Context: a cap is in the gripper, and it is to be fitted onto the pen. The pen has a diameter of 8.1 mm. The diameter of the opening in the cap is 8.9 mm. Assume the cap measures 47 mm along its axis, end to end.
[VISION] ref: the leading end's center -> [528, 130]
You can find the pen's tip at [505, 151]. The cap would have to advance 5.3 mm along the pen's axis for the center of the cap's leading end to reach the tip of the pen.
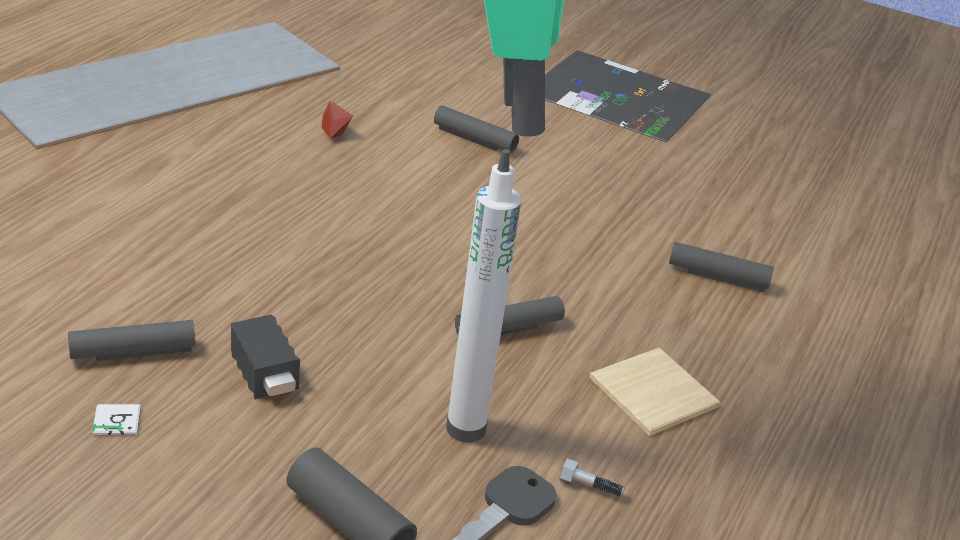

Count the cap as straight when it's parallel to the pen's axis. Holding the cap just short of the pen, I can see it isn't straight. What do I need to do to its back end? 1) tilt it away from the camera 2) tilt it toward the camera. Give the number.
2

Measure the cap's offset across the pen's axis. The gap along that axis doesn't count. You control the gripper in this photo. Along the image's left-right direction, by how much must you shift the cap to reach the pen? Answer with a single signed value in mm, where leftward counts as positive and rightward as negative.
+6 mm

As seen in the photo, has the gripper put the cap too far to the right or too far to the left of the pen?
It has put it too far to the right.

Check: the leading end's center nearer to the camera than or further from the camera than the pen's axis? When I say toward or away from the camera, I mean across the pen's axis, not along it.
Further

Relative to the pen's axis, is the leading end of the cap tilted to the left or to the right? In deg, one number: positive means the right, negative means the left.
9

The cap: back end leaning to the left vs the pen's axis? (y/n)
Yes

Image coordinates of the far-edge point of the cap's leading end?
[529, 123]

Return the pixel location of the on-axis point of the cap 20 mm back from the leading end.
[527, 72]

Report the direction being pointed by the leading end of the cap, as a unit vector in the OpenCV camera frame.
[0.03, 0.87, 0.50]

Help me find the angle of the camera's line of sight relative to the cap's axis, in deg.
67°

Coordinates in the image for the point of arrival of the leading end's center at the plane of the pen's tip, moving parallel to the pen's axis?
[526, 144]
